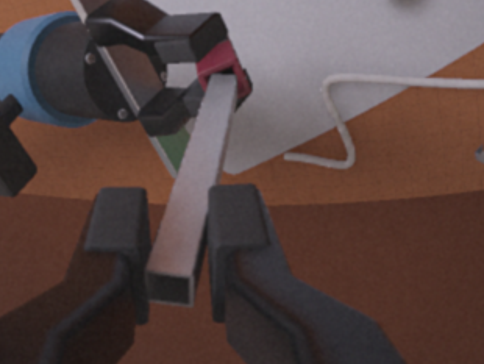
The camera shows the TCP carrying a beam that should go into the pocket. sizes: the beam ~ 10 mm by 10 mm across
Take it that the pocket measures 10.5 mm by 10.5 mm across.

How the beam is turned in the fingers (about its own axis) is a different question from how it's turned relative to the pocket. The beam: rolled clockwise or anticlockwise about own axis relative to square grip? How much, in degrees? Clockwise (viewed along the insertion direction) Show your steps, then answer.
Across its tip, its midline runs from [211, 86] to [237, 87]
Square in the fingers, that would run from [211, 86] to [237, 87]
So it's rolled about 0°
Final answer: 0 degrees

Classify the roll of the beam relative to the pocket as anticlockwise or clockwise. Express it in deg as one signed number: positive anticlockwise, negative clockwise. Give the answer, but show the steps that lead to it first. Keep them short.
Across its tip, its midline runs from [211, 86] to [237, 87]
Matched to the pocket, that would run from [212, 90] to [236, 82]
So it's rolled about 22° clockwise
Final answer: -22

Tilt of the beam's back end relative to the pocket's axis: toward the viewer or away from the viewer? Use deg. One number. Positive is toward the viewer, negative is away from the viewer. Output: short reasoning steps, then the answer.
Tip at [224, 86]
50 mm back along its center line: [206, 155]
If it were straight, that would be at [244, 164]
The difference has a component of 15.2 px toward the viewer
At about 2.76 px/mm, that's 15.2 / 2.76 = 5.5 mm
Its back end leans asin(5.5 / 50) = 6° that way, so its tip points away from the viewer
Final answer: 6

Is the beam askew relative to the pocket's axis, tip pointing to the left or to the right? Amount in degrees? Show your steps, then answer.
Tip at [224, 86]
50 mm back along its center line: [206, 155]
If it were straight, that would be at [244, 164]
The difference has a component of 35.0 px to the left
At about 3.47 px/mm, that's 35.0 / 3.47 = 10.1 mm
Its back end leans asin(10.1 / 50) = 12° that way, so its tip points to the right
Final answer: Right, 12 degrees
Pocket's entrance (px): [224, 84]
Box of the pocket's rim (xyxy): [207, 67, 242, 99]
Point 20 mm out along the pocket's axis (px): [231, 109]
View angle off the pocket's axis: 28 degrees
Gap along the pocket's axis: 2.8 mm
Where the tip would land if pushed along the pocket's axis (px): [223, 83]
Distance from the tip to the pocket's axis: 0.7 mm
